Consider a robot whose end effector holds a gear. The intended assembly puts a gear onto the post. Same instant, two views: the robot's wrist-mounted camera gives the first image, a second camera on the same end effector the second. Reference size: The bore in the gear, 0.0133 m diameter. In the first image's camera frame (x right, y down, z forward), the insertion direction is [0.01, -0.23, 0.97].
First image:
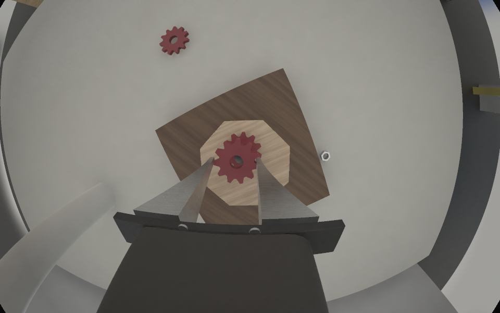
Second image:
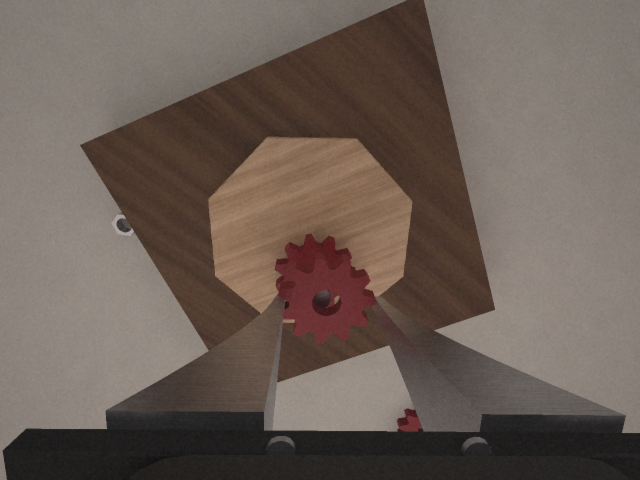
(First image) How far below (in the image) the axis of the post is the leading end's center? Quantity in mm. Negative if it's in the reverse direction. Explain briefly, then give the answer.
Leading end at [236, 160], post at [240, 157]
Gap along the axis ≈ 1.3 mm
Pushed straight on, it lands at [237, 159]
Its miss has a component of 2.7 px toward the bottom of the picture
Scale that way ≈ 0.99 px/mm
Offset = 2.7 / 0.99 = 2.7 mm
=> 2.7
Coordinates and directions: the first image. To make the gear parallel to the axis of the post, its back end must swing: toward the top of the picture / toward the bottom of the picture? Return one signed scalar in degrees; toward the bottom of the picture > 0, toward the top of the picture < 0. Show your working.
Leading end at [236, 160]
10 mm back along its center line: [236, 163]
If it were straight, that would be at [236, 163]
The difference has a component of 0.0 px toward the bottom of the picture
At about 1.04 px/mm, that's 0.0 / 1.04 = 0.0 mm
Its back end leans asin(0.0 / 10) = 0° that way
=> 0
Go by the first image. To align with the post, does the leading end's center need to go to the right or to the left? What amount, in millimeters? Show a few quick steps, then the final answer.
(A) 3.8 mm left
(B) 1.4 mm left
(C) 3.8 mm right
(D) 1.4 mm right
Leading end at [236, 160], post at [240, 157]
Gap along the axis ≈ 1.3 mm
Pushed straight on, it lands at [237, 159]
Its miss has a component of 3.8 px to the left
Scale that way ≈ 1.01 px/mm
Offset = 3.8 / 1.01 = 3.8 mm
=> C
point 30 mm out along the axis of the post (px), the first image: [238, 166]
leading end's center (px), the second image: [325, 295]
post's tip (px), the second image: [317, 298]
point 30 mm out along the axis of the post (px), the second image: [320, 338]
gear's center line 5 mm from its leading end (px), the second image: [326, 300]
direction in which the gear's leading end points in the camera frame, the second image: [-0.03, -0.36, 0.93]
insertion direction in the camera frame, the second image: [-0.03, -0.36, 0.93]
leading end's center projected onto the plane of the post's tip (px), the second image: [325, 293]
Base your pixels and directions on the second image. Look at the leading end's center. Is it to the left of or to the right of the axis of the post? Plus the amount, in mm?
4.1 mm right
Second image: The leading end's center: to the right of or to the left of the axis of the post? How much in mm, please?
4.1 mm right
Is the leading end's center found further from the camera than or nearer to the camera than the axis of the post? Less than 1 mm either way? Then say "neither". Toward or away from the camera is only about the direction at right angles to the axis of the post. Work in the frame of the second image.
nearer
